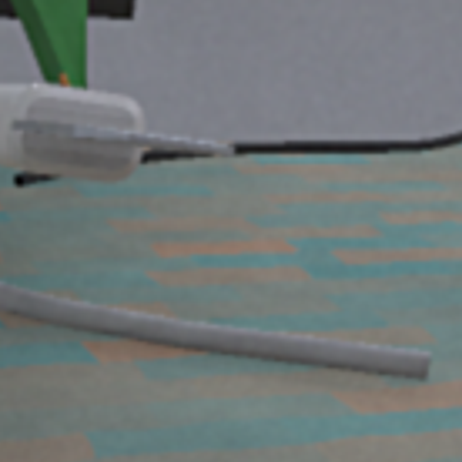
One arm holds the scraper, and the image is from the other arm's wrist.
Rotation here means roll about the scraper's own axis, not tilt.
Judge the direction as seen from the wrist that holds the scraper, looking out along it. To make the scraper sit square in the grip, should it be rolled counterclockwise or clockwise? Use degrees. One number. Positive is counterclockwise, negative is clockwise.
-7

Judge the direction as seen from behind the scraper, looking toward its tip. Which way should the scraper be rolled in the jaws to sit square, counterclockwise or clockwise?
clockwise
